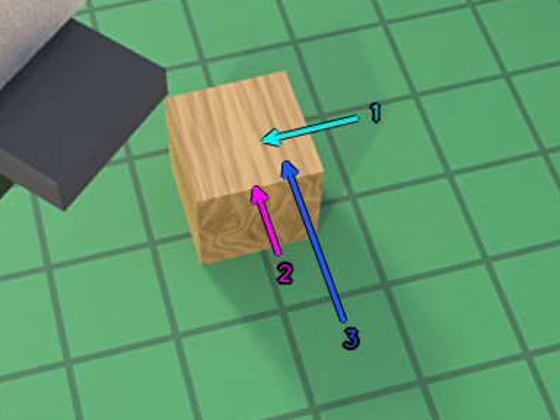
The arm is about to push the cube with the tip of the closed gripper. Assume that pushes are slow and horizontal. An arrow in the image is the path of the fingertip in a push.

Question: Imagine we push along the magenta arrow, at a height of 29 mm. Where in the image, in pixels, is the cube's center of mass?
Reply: (242, 169)

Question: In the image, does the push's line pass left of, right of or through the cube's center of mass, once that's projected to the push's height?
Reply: Through it

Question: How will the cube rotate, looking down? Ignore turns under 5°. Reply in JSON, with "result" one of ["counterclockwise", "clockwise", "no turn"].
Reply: {"result": "no turn"}
